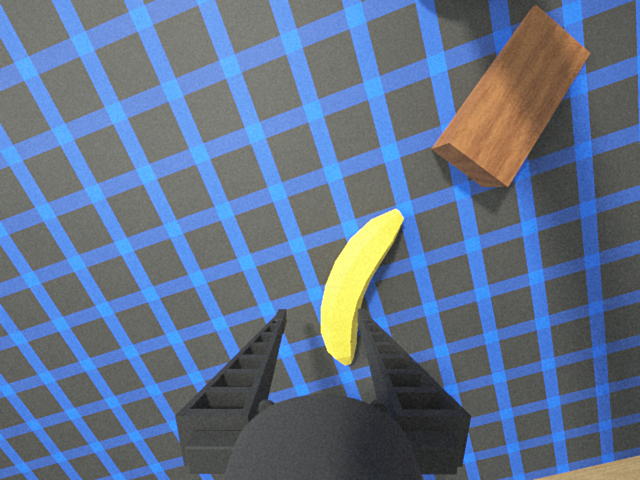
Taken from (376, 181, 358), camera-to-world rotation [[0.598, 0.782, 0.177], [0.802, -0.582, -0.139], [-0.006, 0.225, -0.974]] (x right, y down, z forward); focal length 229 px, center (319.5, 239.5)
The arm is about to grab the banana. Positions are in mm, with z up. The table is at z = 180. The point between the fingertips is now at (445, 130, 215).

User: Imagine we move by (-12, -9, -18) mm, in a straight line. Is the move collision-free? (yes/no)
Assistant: no

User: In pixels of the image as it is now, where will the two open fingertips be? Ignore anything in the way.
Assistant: (271, 297) and (335, 297)

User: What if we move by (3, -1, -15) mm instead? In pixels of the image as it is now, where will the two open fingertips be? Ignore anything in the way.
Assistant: (291, 308) and (356, 308)

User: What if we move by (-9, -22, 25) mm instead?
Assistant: (241, 347) and (324, 347)

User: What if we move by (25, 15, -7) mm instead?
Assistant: (325, 323) and (392, 323)
